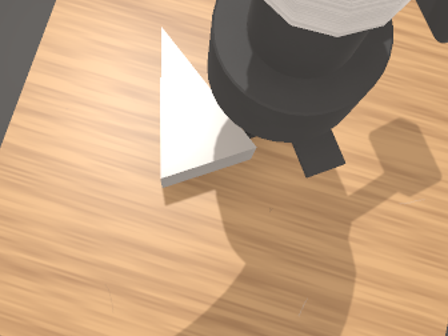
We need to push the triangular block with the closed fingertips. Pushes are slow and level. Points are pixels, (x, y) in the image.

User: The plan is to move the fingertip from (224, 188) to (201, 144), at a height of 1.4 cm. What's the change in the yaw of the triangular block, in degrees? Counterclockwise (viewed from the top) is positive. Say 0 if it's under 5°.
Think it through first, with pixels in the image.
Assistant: In the image, it goes mostly up.
The center of mass is at (191, 123).
The push's line passes through the center of mass.
Pushing up, through the center of mass, slides it with almost no turn.
Answer: 0
